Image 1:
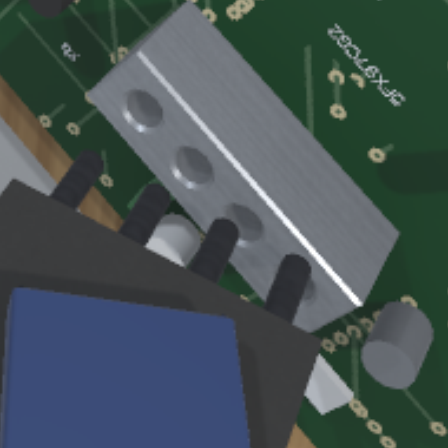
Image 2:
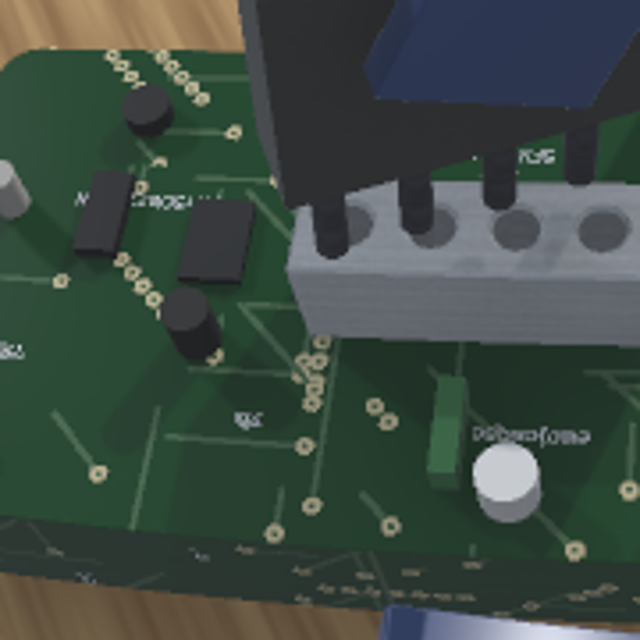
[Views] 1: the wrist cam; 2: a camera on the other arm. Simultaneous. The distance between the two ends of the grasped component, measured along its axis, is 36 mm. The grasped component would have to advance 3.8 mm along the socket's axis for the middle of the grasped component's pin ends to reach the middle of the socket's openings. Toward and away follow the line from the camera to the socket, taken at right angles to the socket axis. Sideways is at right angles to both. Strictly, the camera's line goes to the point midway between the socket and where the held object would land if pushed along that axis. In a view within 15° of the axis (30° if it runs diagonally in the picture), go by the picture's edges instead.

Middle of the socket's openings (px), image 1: (216, 196)
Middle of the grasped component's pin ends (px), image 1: (190, 212)
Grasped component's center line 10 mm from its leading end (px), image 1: (158, 274)
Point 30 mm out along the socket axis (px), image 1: (72, 390)
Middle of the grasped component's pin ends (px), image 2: (458, 209)
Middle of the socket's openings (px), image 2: (474, 226)
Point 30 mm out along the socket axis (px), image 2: (436, 17)
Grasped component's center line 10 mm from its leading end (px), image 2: (456, 137)
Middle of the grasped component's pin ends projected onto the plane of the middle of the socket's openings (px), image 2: (462, 232)
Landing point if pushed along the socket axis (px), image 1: (206, 192)

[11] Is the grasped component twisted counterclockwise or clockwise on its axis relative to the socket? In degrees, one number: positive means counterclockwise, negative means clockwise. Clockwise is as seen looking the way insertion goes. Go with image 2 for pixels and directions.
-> 26

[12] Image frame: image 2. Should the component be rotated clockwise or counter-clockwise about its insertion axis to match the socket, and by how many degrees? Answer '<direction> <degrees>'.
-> clockwise 26

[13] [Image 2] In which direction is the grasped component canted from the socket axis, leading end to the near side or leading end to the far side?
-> Near side

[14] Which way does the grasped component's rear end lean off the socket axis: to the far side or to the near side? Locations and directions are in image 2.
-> Far side

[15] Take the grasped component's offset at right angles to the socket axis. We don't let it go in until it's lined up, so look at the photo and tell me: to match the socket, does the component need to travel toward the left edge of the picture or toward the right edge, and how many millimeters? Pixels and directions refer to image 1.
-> Toward the right edge, 1.1 mm
